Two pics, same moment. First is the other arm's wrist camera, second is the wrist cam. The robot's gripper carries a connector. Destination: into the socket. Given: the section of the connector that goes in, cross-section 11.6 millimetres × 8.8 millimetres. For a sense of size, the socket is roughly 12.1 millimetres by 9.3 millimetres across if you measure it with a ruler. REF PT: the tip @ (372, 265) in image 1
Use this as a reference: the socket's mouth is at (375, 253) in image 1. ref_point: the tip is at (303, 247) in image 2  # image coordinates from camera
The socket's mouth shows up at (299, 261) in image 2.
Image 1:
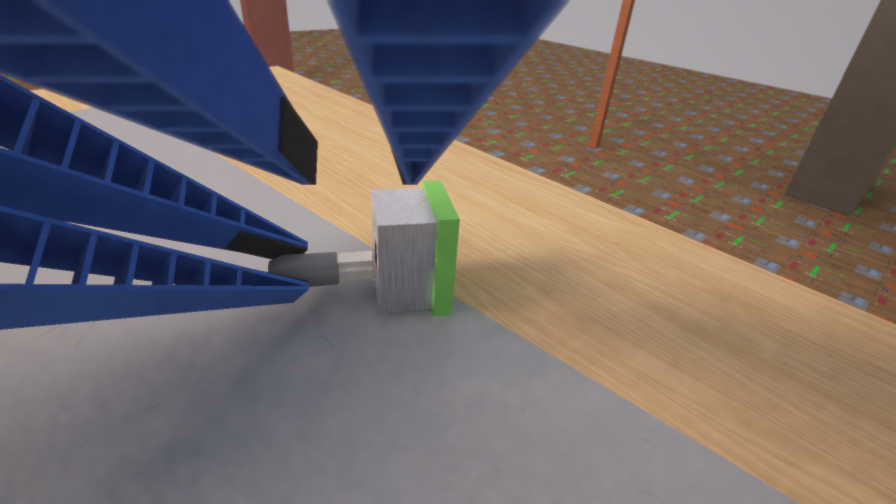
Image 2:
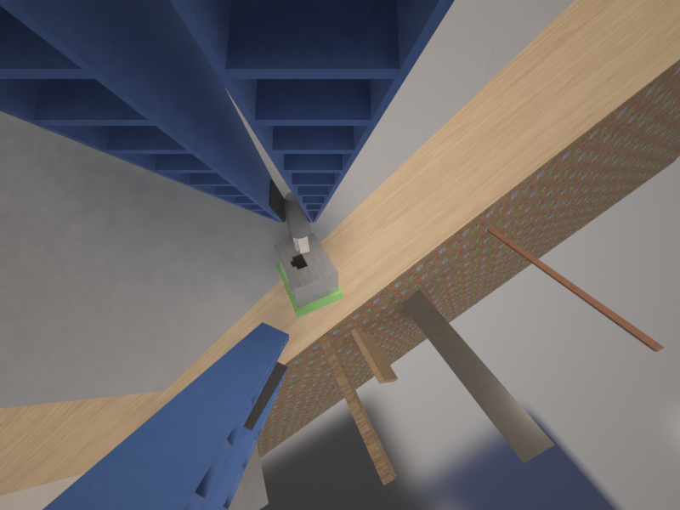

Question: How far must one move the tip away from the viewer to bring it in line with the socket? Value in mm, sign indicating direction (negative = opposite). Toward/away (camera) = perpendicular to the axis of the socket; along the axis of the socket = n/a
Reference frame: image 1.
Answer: -11.5

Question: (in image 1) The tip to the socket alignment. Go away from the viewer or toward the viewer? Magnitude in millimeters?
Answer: toward, 11.5 mm

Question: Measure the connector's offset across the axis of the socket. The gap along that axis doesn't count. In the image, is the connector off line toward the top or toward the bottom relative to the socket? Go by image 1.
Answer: Toward the bottom

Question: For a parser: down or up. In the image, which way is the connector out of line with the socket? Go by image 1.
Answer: down
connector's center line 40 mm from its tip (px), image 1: (277, 272)
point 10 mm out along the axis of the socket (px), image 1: (351, 254)
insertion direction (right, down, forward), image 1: [0.97, -0.06, 0.21]
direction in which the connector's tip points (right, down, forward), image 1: [0.97, -0.06, 0.21]
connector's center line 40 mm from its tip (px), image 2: (294, 200)
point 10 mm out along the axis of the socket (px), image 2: (297, 251)
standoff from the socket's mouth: 1.0 mm
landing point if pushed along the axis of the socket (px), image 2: (303, 248)
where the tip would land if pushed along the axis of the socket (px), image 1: (375, 265)
